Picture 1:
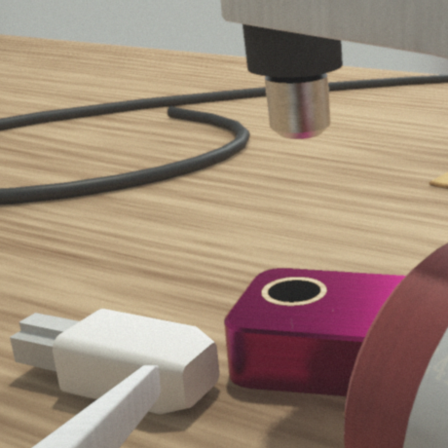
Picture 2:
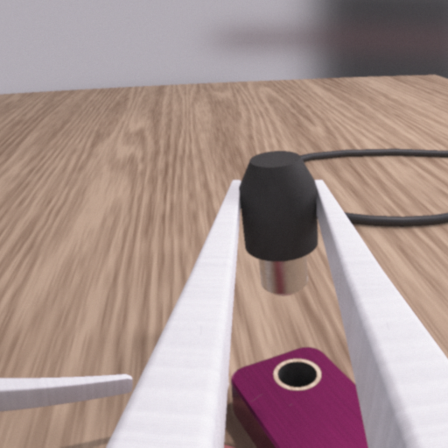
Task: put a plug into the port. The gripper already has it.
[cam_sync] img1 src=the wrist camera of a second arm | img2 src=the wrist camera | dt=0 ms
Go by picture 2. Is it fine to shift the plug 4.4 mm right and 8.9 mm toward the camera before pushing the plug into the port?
No. That move goes the wrong way. Tilt the plug's top 4° right, pivoting on its tip. Move the plug 4.4 mm right and 8.9 mm away from the camera. Then guide it straight in.

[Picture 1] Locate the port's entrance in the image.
(294, 290)

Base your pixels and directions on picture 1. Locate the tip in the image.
(301, 133)

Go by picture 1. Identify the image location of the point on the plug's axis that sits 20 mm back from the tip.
(292, 36)

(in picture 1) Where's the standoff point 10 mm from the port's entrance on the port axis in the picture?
(292, 253)

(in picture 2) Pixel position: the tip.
(284, 287)

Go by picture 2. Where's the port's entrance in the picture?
(297, 374)

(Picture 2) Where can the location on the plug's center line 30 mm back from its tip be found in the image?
(277, 187)

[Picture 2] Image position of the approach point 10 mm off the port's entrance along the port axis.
(298, 352)

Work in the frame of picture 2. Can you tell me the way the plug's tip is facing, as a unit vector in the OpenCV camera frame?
[0.08, 0.97, 0.22]

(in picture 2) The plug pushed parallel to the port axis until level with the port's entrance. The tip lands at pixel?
(283, 392)

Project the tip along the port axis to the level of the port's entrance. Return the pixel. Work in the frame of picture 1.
(307, 307)

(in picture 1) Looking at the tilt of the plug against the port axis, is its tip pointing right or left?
Right
